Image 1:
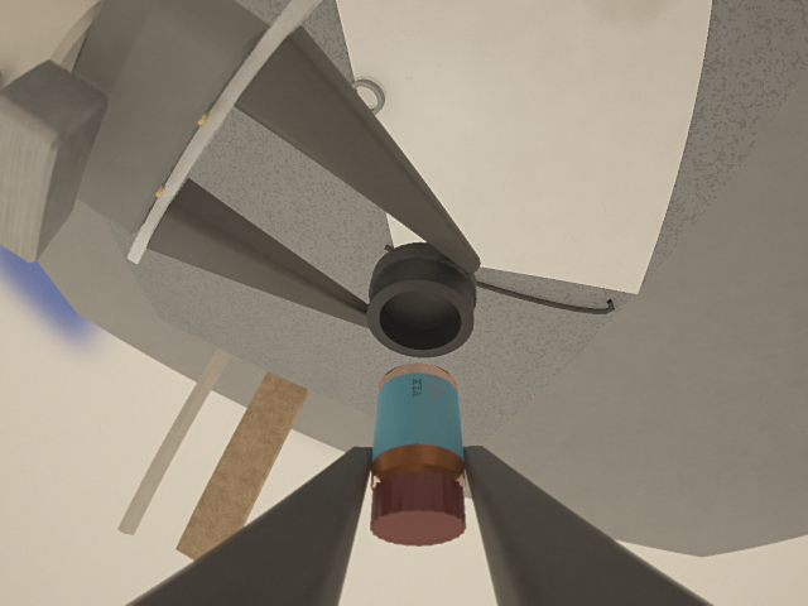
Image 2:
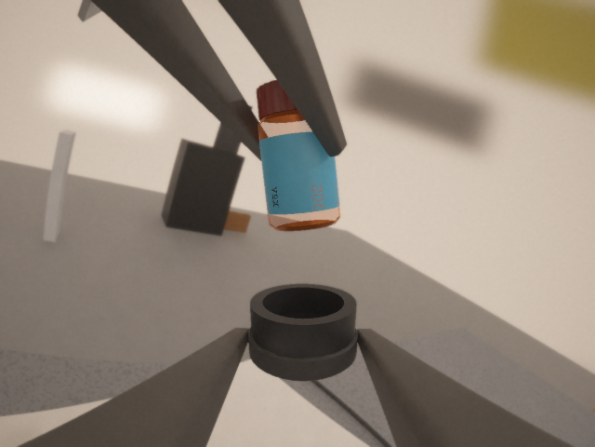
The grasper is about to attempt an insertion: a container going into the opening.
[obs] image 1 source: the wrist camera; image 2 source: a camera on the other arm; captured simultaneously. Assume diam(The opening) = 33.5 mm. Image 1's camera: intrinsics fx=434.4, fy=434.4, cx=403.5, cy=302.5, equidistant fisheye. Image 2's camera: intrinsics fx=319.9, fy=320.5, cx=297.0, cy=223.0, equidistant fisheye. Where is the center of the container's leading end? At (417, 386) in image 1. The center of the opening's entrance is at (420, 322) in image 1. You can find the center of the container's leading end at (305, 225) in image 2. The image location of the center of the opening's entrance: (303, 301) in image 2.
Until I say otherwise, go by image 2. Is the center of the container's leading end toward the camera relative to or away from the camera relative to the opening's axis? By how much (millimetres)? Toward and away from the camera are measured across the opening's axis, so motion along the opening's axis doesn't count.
Away, 2.5 mm
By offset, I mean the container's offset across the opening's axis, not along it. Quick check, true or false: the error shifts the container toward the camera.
False
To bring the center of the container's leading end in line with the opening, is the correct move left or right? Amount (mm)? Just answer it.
Left, 0.6 mm
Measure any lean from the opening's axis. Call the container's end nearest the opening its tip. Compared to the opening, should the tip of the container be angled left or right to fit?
Left.
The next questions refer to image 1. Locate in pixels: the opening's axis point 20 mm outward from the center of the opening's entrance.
(416, 359)
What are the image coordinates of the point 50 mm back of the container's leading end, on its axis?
(418, 514)
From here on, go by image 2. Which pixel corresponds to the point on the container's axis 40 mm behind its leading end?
(294, 123)
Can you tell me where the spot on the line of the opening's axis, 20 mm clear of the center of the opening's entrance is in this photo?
(303, 254)
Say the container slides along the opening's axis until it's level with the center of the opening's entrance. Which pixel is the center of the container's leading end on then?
(304, 298)
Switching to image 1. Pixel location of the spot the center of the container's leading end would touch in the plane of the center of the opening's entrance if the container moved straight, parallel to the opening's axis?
(423, 326)
